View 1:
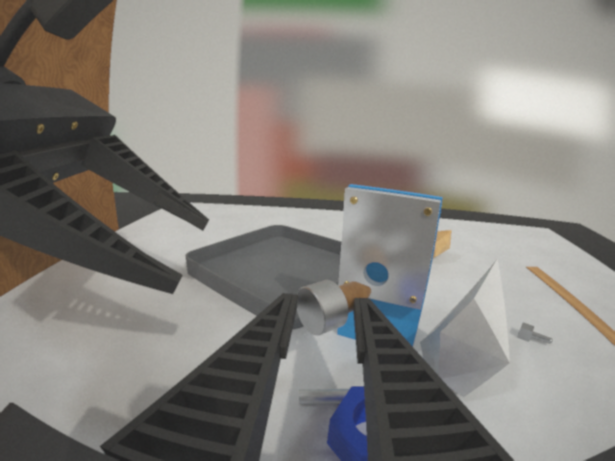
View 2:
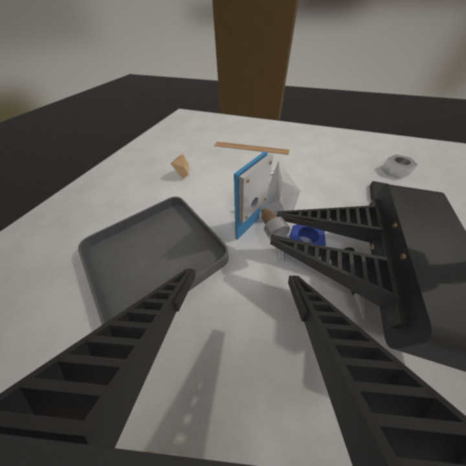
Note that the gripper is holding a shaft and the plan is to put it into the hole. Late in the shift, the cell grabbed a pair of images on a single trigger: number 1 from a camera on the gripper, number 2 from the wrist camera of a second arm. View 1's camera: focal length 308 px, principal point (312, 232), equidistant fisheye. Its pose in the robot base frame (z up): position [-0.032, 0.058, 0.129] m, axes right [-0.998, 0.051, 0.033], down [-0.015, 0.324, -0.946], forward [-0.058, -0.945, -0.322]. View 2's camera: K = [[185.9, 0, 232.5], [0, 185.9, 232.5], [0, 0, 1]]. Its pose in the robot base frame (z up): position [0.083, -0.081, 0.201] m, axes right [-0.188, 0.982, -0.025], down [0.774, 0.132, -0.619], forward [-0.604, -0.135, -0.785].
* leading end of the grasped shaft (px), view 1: (368, 290)
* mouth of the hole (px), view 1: (375, 274)
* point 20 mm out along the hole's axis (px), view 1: (365, 290)
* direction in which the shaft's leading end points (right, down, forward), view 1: [0.82, -0.16, 0.55]
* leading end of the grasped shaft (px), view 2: (263, 210)
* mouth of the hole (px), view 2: (254, 202)
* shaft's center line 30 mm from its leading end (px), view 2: (276, 228)
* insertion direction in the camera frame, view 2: [-0.77, -0.49, 0.41]
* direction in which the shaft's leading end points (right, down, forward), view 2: [-0.36, -0.73, 0.59]
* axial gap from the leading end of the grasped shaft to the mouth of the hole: 12.5 mm
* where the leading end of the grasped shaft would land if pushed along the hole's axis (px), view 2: (254, 205)
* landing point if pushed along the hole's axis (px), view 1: (374, 280)
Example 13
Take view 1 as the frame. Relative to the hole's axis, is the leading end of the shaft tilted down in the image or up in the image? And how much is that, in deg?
down, 1°
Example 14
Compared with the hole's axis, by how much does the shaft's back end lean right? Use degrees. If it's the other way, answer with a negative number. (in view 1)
-29
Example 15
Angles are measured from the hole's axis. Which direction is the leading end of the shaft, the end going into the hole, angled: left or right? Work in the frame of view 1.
right
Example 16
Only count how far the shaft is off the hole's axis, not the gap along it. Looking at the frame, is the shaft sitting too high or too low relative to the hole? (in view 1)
Too low
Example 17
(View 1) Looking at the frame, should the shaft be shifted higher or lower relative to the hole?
Higher
